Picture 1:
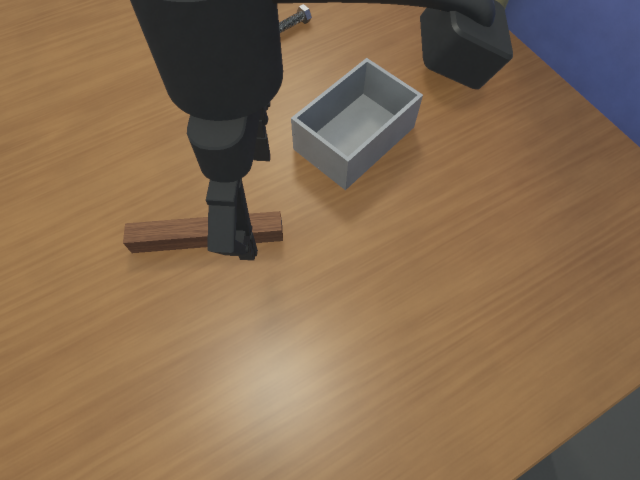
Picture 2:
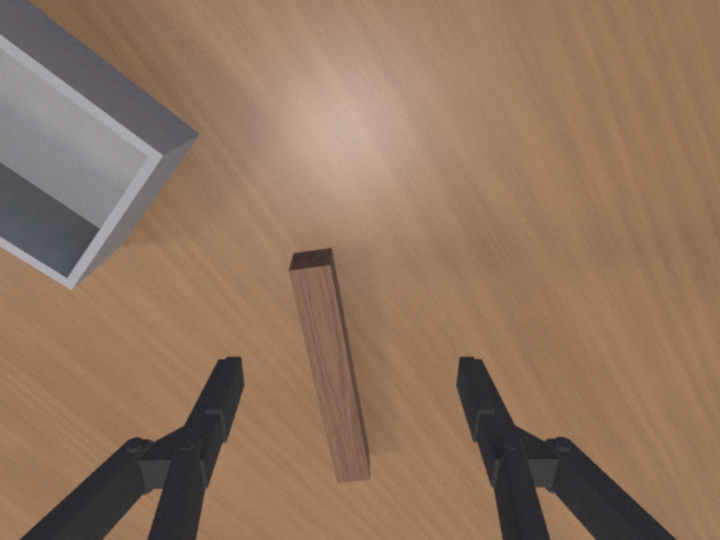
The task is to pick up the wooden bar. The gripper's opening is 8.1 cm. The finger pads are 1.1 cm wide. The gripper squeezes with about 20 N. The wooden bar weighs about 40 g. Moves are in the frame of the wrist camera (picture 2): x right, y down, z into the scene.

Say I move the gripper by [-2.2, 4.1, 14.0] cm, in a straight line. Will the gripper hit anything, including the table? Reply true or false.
true

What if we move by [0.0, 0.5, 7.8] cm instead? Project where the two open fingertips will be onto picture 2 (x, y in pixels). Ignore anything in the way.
[278, 350] and [428, 351]

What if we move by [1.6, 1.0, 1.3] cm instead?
[291, 388] and [491, 388]
